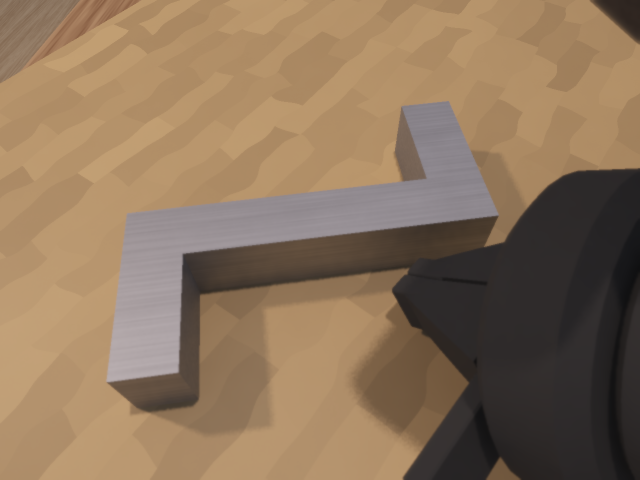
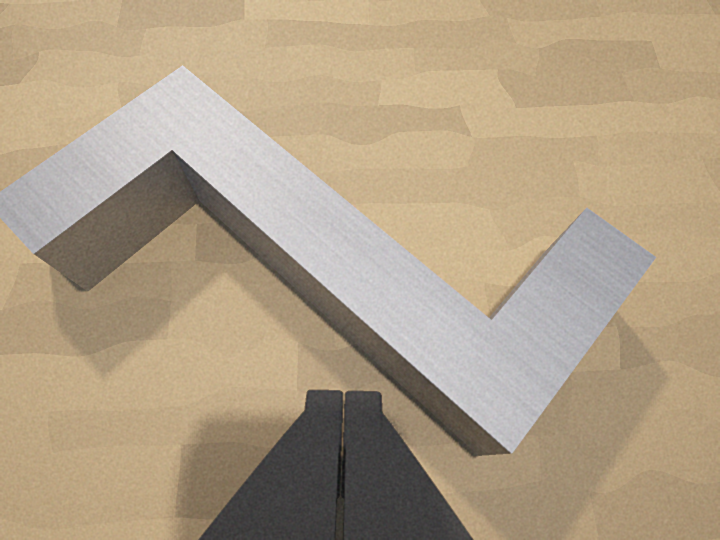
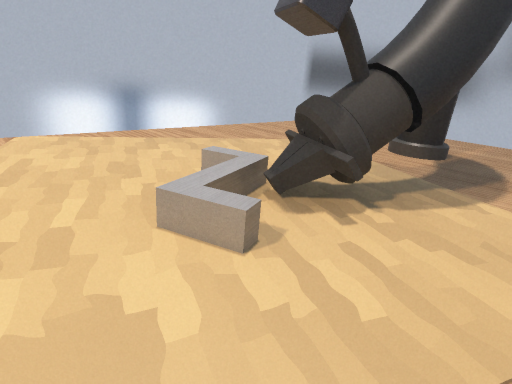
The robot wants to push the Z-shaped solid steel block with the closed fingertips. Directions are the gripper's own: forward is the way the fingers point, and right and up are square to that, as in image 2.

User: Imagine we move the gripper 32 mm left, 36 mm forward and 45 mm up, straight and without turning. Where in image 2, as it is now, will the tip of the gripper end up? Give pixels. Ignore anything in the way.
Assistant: [226, 182]

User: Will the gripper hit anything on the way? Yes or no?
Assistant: Yes

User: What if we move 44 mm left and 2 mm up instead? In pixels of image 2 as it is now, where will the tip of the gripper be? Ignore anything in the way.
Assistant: [159, 405]
